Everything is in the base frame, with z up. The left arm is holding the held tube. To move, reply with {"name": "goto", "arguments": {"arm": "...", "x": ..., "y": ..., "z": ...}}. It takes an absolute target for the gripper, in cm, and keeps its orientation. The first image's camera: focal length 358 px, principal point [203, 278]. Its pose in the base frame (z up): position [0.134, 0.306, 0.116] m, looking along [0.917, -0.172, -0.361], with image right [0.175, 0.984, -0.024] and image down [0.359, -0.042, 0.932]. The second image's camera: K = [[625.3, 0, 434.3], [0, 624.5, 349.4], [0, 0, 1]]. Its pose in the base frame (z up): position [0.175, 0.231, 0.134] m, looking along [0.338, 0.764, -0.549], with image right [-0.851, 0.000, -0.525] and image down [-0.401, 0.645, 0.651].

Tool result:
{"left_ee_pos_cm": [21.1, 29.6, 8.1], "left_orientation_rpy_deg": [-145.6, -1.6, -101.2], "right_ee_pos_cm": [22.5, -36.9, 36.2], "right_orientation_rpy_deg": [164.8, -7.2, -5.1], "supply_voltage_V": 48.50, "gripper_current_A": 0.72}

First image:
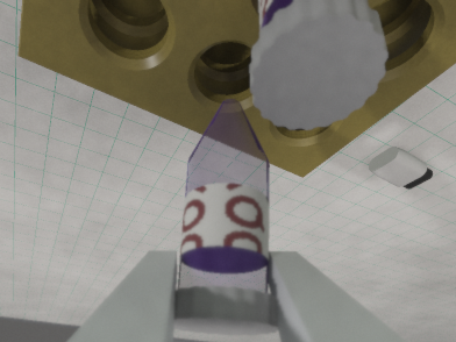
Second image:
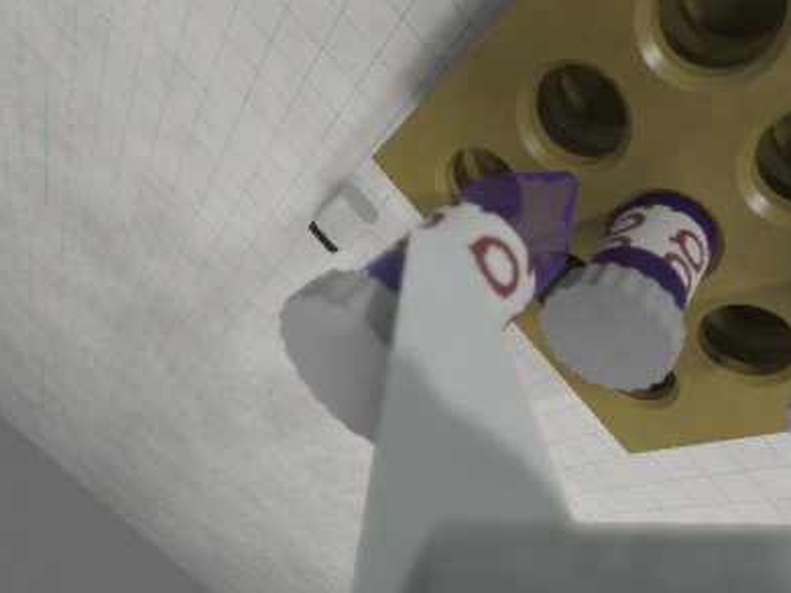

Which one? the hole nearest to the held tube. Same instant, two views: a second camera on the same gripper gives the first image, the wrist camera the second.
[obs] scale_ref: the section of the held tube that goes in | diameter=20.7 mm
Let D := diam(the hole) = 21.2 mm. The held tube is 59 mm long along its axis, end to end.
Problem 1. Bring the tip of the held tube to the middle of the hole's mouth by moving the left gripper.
{"name": "goto", "arguments": {"arm": "left", "x": 21.8, "y": 29.5, "z": 6.3}}
